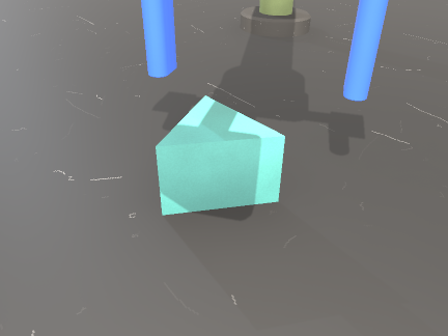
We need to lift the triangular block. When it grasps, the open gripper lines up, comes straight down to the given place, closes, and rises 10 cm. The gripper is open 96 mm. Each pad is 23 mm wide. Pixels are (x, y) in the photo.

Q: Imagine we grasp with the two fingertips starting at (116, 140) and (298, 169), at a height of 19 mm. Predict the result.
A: It's held firmly, and lifts cleanly.
